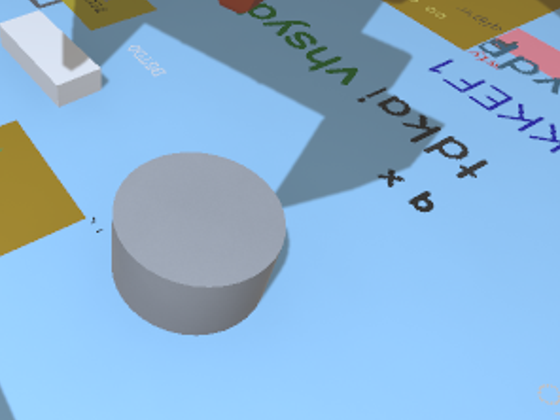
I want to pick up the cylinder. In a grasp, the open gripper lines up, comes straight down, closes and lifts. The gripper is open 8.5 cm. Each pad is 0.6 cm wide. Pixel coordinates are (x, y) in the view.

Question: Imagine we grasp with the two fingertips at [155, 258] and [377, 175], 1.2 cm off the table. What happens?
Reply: A finger hits the cylinder on the way in.
